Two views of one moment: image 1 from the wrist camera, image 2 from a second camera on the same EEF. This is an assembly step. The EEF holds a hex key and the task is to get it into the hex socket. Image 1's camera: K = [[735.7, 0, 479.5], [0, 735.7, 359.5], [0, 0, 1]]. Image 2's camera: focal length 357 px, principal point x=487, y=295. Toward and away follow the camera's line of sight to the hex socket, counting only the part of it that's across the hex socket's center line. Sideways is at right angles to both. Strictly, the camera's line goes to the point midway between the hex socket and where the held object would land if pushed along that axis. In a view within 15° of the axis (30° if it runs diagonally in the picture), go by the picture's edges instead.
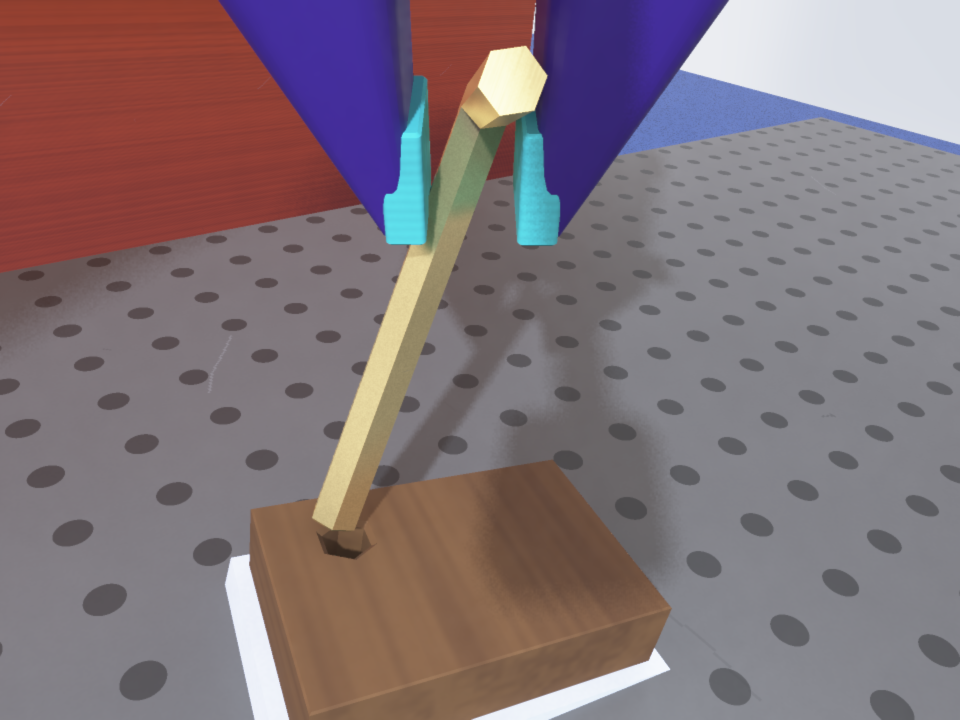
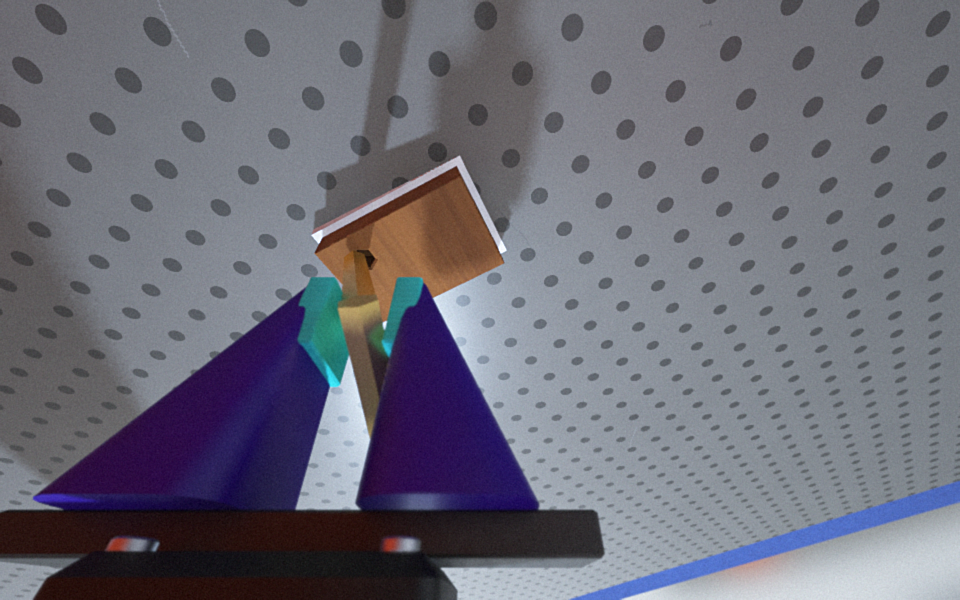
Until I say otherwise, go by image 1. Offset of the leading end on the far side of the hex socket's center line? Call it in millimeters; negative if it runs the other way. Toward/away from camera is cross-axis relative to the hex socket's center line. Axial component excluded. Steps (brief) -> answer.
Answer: Image 1: leading end at x=333, y=521, hex socket at x=346, y=537
Image 2: leading end at x=355, y=260, hex socket at x=363, y=259
Let g be the gap along the axis, d the offset away from image 1's camera, and s the offset to the right in image 1
s ≈ -2.7 mm
In image 1 it looks 2.5 mm out along the axis: 0.72 g + 0.7 d + 0.01 s = 2.5
In image 2 it looks 1.3 mm out along the axis: 0.49 g - 0.78 d - 0.39 s = 1.3
Solving: g = 2.4 mm, d = 1.2 mm
Final answer: 1.2

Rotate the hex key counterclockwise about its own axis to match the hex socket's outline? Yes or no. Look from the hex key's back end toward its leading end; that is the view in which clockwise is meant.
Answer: yes

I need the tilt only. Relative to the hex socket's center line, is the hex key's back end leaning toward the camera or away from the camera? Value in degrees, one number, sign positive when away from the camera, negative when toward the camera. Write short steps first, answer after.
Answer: If it were straight, the hex key would be seen about 47° from end-on
It's seen about 65° from end-on
Its back end leans 65 - 47 = 18° away from the camera, so its leading end points toward the camera
Final answer: 18

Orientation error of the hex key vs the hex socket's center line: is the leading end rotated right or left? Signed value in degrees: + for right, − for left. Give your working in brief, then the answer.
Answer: Leading end at x=333, y=521
50 mm back along its center line: x=431, y=255
If it were straight, that would be at x=359, y=262
The difference has a component of 73.8 px right
At about 6.52 px/mm, that's 73.8 / 6.52 = 11.3 mm
Its back end leans asin(11.3 / 50) = 13° that way, so its leading end points left
Final answer: -13
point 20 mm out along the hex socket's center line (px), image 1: x=357, y=448
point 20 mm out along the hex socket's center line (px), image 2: x=357, y=286
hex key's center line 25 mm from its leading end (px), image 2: x=356, y=273
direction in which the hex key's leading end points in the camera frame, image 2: [-0.35, -0.25, 0.90]
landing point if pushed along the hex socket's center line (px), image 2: x=356, y=257
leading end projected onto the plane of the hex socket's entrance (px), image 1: x=332, y=531
